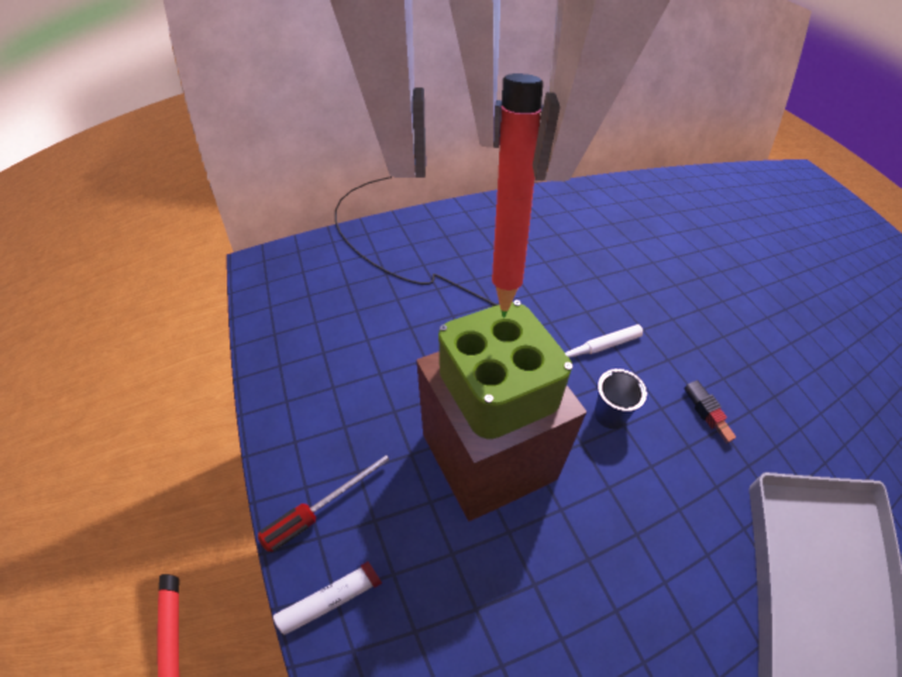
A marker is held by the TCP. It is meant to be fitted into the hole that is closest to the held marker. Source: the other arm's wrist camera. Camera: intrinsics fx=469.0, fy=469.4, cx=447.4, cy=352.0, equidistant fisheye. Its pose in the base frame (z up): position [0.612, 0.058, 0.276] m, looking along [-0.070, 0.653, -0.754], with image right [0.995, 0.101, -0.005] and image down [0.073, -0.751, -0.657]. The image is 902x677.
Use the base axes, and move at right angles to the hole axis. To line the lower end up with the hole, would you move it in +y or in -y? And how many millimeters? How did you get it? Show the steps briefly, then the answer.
Move right ≈ 2.7 mm, along [1.00, -0.07, 0.00]
Move away from the camera ≈ 6.1 mm, along [0.07, 1.00, 0.00]
y: 2.7 × -0.07 + 6.1 × 1.0 = 5.9 mm
Answer: +y, 5.9 mm
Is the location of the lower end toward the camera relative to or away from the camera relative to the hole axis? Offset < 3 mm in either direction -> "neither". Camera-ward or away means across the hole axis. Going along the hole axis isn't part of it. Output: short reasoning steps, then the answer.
Lower end at [503, 316], hole at [506, 330]
Gap along the axis ≈ 17.2 mm
Pushed straight in, it lands at [501, 336]
Its miss has a component of 7.0 px toward the camera
Scale that way ≈ 1.16 px/mm
Offset = 7.0 / 1.16 = 6.0 mm
Answer: Toward
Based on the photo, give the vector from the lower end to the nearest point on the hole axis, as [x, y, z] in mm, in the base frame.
[3.1, 5.9, 0.0]
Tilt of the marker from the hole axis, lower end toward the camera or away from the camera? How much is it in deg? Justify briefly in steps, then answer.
Lower end at [503, 316]
50 mm back along its center line: [510, 248]
If it were straight, that would be at [511, 248]
The difference has a component of 0.6 px away from the camera
At about 1.12 px/mm, that's 0.6 / 1.12 = 0.5 mm
Its upper end leans asin(0.5 / 50) = 1° that way, so its lower end points toward the camera
Answer: Toward, 1°
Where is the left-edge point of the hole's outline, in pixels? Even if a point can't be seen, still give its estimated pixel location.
[492, 328]
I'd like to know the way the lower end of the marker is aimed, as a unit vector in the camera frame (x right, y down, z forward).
[0.01, 0.67, 0.75]
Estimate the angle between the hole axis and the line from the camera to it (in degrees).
44°
